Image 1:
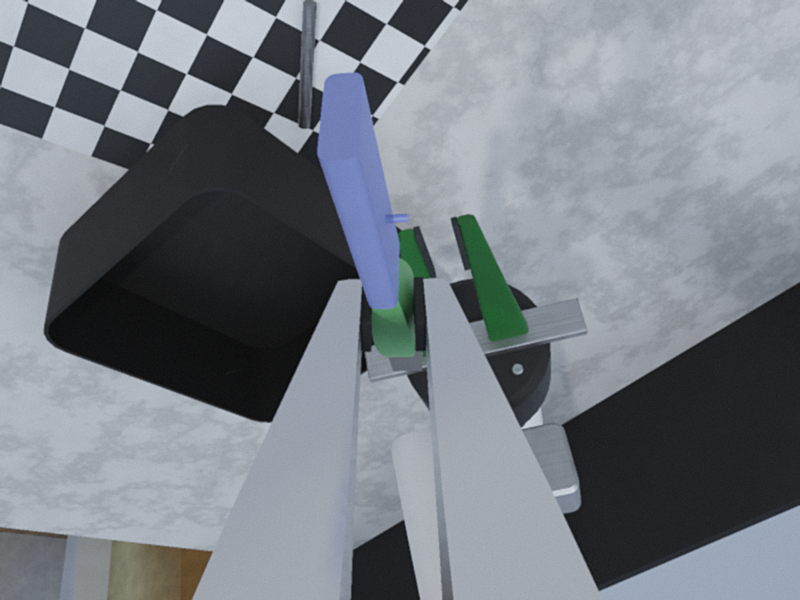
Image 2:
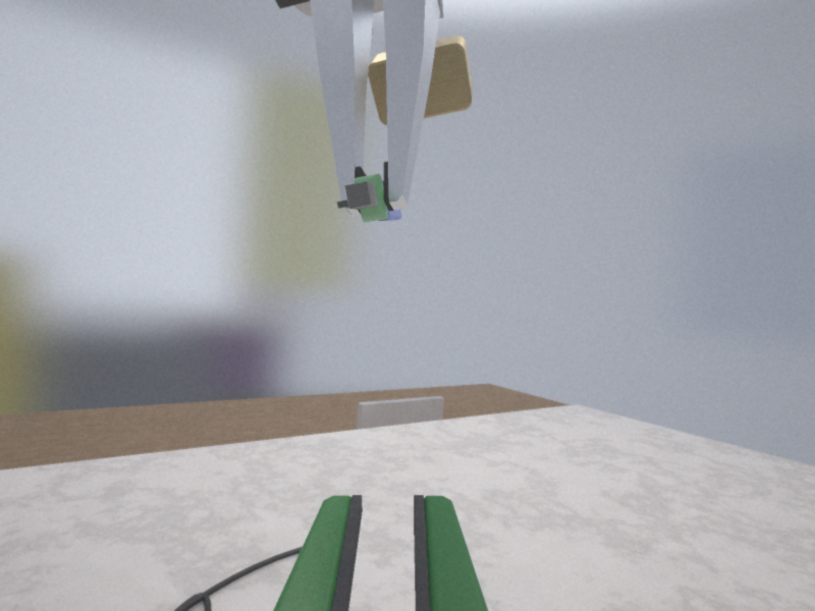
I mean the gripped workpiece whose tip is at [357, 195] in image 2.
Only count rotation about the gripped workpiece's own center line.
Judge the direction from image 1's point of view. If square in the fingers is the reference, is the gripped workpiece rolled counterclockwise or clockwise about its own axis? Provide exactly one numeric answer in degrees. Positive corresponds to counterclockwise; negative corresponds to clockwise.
-2
